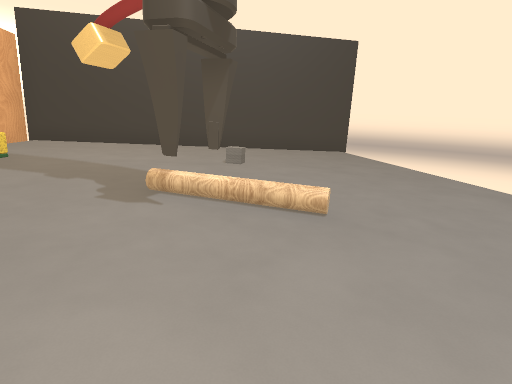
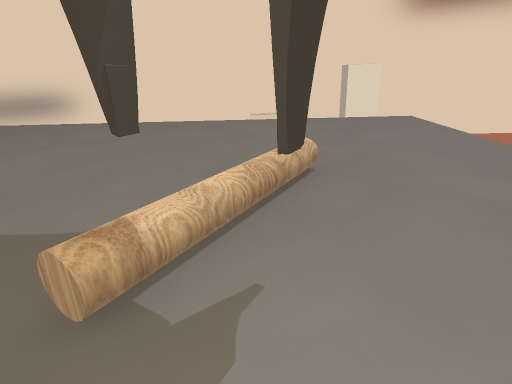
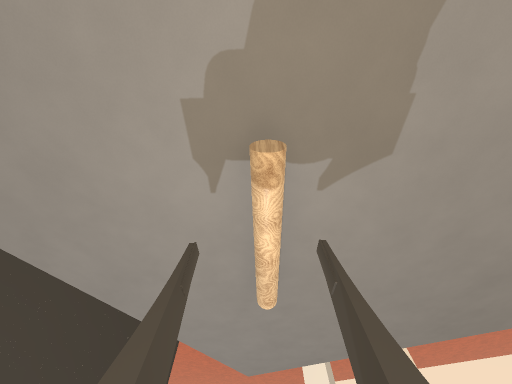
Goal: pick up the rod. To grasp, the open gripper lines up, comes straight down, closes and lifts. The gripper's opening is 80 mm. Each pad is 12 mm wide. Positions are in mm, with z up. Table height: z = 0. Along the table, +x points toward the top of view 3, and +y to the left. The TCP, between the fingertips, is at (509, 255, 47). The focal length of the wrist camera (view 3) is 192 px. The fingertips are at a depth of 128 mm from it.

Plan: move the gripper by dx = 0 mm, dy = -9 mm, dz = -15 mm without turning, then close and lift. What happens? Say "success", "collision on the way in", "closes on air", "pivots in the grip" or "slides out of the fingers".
closes on air

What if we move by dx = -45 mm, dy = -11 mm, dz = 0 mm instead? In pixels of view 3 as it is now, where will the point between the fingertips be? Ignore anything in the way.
(271, 284)

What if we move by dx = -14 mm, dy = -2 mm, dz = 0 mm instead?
(260, 259)
